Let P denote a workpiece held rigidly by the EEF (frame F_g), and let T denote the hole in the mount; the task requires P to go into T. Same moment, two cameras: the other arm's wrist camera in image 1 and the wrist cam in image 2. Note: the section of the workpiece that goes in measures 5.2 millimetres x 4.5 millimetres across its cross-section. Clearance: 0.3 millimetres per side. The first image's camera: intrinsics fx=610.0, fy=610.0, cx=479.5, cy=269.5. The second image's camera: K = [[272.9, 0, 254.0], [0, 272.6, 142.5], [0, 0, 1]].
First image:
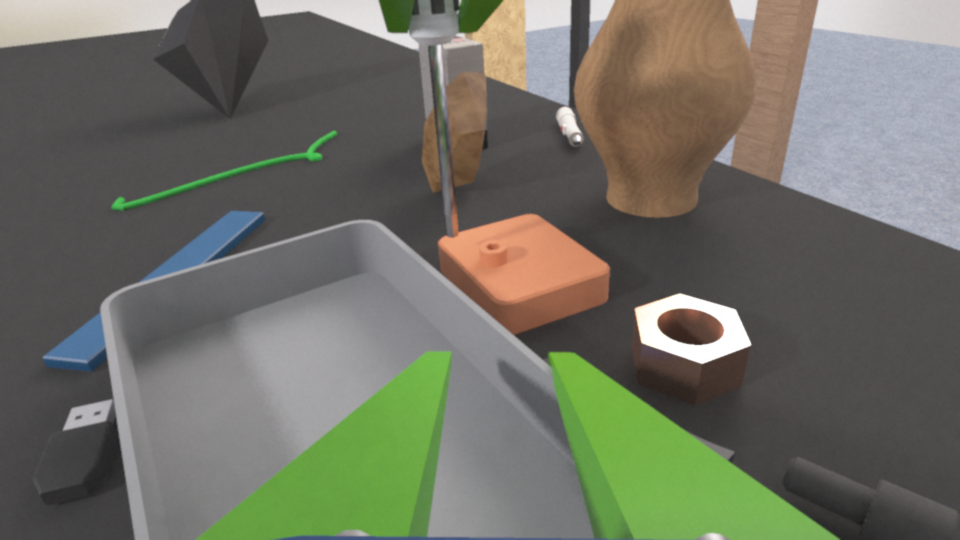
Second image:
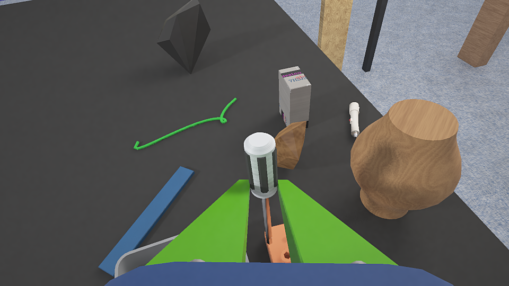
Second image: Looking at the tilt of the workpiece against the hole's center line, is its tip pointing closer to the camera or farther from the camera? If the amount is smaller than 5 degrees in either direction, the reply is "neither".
neither
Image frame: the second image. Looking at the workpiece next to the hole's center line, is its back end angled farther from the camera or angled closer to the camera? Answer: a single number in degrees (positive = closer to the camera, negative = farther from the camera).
-1
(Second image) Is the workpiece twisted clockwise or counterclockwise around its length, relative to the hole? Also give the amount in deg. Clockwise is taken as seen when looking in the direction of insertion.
Hard to tell from this view: probably between 37 degrees clockwise and 2 degrees clockwise. A closer look or another angle would help.
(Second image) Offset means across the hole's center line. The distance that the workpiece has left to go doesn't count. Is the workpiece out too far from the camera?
Yes
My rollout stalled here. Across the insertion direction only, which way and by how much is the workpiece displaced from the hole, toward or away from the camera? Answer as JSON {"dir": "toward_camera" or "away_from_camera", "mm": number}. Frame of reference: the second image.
{"dir": "away_from_camera", "mm": 11}
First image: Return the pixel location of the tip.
[452, 235]
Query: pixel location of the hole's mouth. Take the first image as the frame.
[493, 246]
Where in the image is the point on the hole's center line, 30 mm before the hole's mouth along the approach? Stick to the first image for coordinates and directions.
[489, 174]
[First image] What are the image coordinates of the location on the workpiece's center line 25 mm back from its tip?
[447, 176]
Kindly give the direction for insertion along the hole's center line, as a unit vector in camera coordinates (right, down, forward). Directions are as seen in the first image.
[0.05, 0.86, 0.51]
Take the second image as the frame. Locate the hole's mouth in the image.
[287, 255]
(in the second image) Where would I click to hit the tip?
[269, 241]
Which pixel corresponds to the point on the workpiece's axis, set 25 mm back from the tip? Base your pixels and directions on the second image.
[268, 227]
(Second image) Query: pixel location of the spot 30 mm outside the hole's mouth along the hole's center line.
[287, 239]
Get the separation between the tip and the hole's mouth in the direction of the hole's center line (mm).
2
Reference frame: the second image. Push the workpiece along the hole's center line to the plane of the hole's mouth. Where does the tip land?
[269, 242]
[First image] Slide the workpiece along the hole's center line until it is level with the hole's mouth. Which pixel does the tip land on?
[452, 239]
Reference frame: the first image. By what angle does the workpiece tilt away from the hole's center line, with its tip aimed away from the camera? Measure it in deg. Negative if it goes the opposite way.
-1
